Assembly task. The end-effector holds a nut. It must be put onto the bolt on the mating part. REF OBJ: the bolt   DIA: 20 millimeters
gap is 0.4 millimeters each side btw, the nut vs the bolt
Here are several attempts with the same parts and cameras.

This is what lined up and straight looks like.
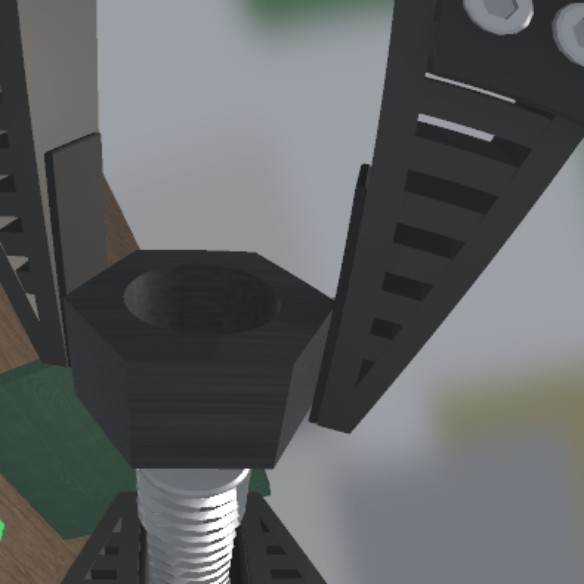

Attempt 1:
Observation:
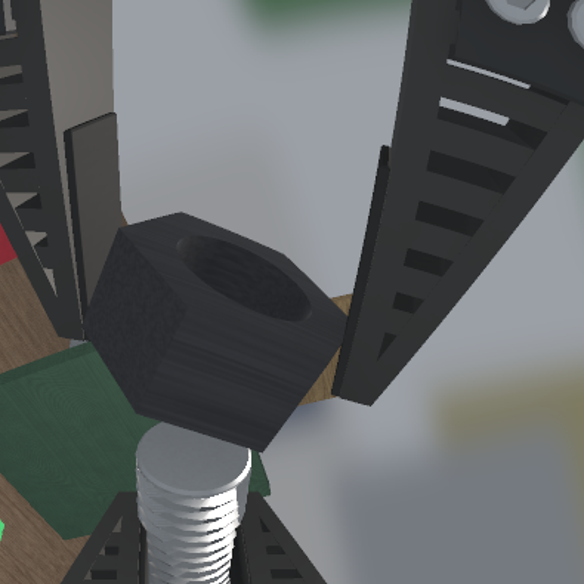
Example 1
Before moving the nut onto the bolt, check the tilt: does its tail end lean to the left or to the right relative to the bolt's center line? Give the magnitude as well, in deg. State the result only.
right, 21.8 degrees
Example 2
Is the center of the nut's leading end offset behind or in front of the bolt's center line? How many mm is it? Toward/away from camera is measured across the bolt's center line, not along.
behind, 4.3 mm
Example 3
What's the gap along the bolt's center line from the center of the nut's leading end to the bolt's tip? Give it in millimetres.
14.2 mm

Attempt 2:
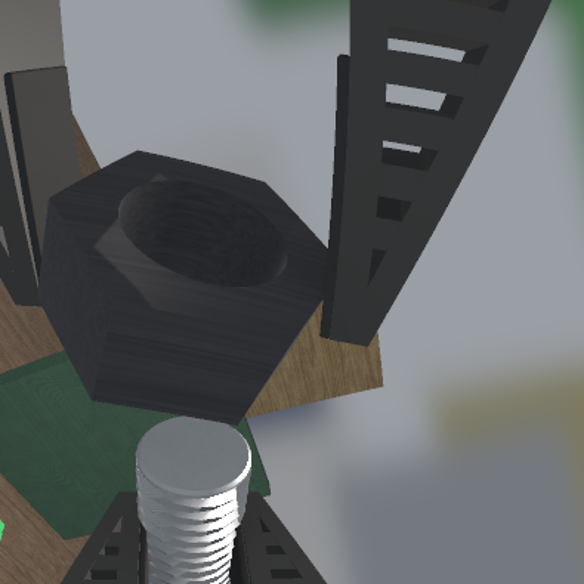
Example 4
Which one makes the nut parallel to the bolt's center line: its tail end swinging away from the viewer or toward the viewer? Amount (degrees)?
away, 15.0 degrees
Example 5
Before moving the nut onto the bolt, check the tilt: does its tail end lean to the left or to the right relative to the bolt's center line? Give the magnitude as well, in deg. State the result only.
right, 14.6 degrees
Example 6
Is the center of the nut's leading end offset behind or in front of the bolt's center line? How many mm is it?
behind, 1.3 mm
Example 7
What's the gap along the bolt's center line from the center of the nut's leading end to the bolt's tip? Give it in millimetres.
23.5 mm

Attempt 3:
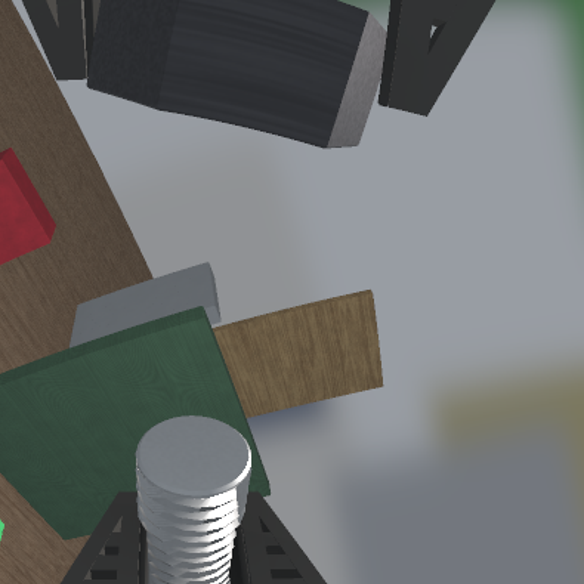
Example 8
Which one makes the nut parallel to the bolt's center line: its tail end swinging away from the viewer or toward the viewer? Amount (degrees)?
toward, 2.4 degrees
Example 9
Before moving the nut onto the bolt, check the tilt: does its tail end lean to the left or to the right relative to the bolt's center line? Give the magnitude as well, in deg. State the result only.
right, 10.1 degrees
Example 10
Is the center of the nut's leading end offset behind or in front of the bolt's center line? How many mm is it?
behind, 11.2 mm
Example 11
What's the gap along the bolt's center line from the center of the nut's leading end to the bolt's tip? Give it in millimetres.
51.9 mm
